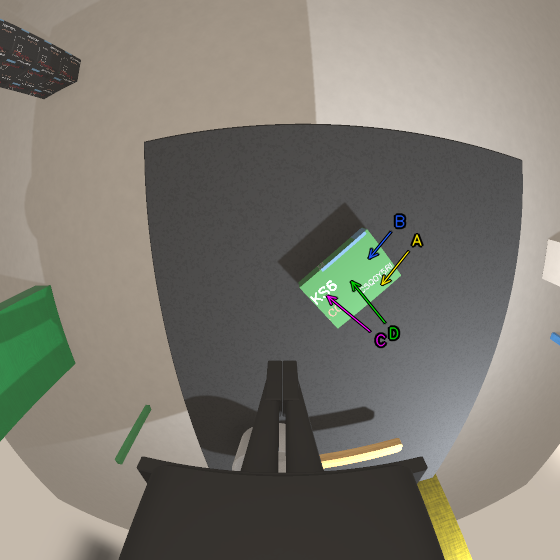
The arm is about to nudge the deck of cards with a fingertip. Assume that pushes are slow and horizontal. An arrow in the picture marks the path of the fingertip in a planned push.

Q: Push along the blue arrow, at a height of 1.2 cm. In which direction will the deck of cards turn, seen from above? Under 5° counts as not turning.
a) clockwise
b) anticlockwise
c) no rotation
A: c
